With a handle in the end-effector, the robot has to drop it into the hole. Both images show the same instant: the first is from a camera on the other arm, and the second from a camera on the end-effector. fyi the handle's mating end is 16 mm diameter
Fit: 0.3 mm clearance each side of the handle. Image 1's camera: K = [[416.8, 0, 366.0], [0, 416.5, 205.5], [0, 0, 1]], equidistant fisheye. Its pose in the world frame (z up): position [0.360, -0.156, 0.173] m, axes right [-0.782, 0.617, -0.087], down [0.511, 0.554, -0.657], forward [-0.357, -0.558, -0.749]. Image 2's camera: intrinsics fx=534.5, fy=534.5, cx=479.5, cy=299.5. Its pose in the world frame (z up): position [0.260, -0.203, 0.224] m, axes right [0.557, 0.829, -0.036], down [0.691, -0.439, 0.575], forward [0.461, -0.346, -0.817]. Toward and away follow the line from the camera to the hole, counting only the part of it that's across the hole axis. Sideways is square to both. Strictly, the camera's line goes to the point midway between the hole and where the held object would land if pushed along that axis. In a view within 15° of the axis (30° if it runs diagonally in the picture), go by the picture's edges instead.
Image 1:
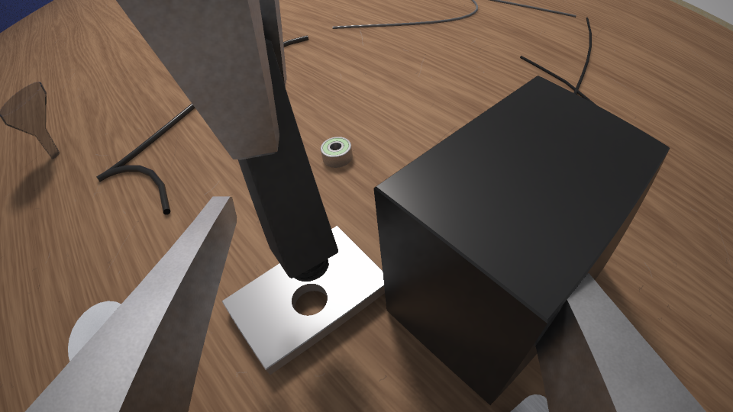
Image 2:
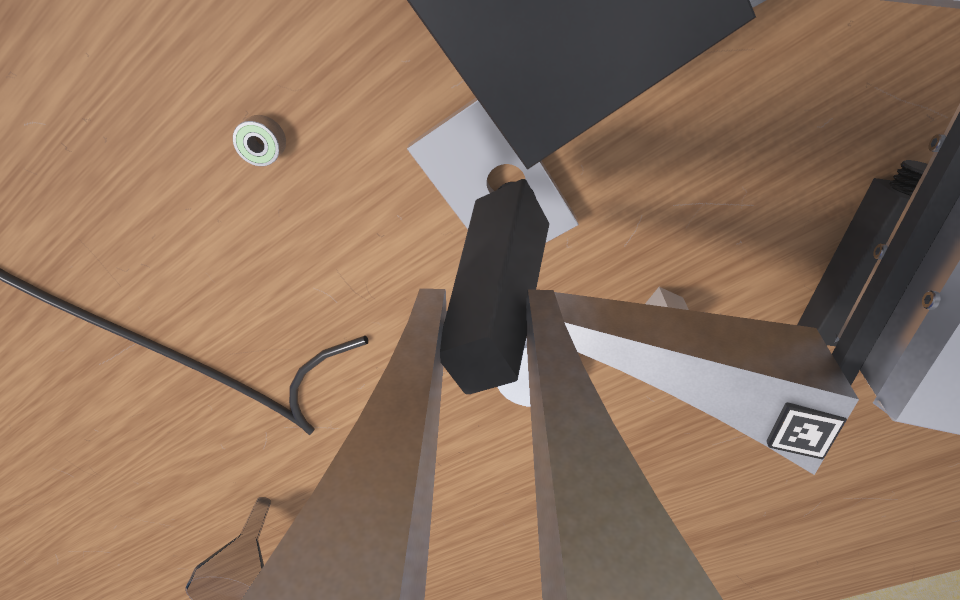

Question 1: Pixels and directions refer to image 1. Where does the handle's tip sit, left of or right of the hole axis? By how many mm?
5.0 mm right
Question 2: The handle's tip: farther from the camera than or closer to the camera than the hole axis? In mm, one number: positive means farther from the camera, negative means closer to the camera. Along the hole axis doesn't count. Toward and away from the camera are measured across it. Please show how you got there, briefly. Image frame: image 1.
Image 1: tip at (309, 266), hole at (309, 299)
Image 2: tip at (515, 200), hole at (506, 183)
Let g be the gap along the axis, d the offset away from image 1's camera, and s the offset to the right in image 1
s ≈ 5.0 mm
In image 1 it looks 11.5 mm out along the axis: 0.52 g + 0.86 d - 0.02 s = 11.5
In image 2 it looks 3.3 mm across the axis (right is positive): -0.96 d - 0.28 s = 3.3
Solving: g = 30.4 mm, d = -4.9 mm
Answer: -4.9
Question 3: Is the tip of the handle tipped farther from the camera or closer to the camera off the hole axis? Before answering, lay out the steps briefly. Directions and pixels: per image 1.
Tip at (309, 266)
50 mm back along its center line: (272, 161)
If it were straight, that would be at (277, 173)
The difference has a component of 13.7 px farther from the camera
At about 2.15 px/mm, that's 13.7 / 2.15 = 6.4 mm
Its rear end leans asin(6.4 / 50) = 7° that way, so its tip points closer to the camera
Answer: Closer
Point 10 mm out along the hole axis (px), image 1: (304, 288)
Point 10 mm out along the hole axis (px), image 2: (506, 192)
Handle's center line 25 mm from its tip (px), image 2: (507, 234)
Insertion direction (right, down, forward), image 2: [0.04, -0.57, 0.82]
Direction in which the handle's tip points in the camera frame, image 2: [0.16, -0.60, 0.78]
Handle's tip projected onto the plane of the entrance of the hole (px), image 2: (514, 168)
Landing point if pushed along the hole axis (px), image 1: (323, 303)
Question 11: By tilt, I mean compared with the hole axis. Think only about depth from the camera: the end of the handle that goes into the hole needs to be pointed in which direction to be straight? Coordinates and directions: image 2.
Away from the camera
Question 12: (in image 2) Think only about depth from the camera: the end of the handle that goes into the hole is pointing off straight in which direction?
Toward the camera
